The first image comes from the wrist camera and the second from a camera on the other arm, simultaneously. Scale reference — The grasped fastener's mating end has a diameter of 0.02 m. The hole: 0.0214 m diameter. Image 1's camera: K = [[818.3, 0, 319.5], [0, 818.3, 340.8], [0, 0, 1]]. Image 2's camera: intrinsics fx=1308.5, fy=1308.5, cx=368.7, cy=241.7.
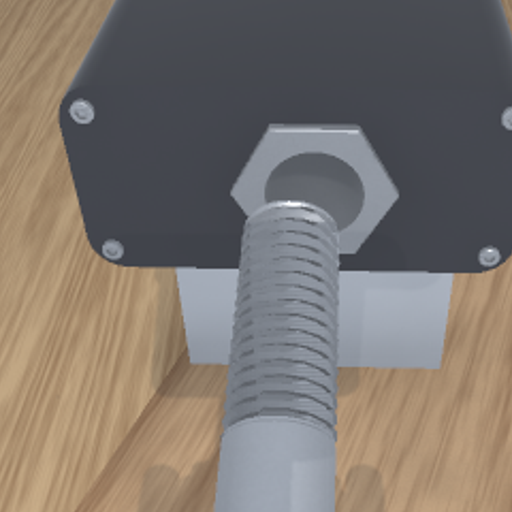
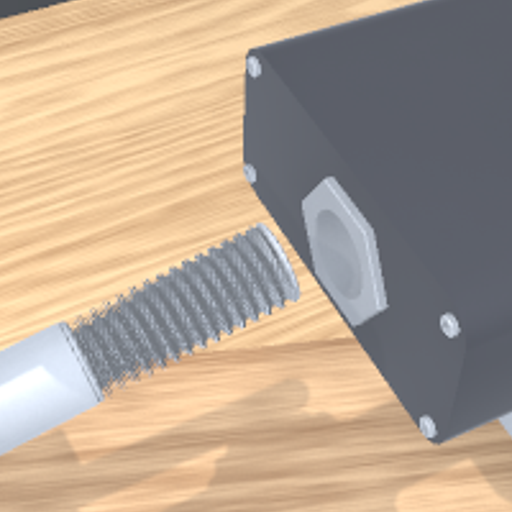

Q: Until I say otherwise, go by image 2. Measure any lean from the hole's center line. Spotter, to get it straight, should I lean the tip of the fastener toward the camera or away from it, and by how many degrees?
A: Away from the camera, 9°
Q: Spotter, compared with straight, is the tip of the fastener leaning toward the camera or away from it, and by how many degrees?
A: Toward the camera, 9°
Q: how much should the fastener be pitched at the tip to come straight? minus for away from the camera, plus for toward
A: -9°
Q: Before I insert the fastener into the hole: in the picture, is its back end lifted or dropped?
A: Dropped
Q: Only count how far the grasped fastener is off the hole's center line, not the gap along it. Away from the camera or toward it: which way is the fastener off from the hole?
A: away
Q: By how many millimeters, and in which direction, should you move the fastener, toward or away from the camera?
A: 2.8 mm toward the camera
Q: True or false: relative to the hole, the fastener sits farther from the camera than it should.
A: True
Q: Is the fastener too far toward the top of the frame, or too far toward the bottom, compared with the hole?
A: Too far toward the top
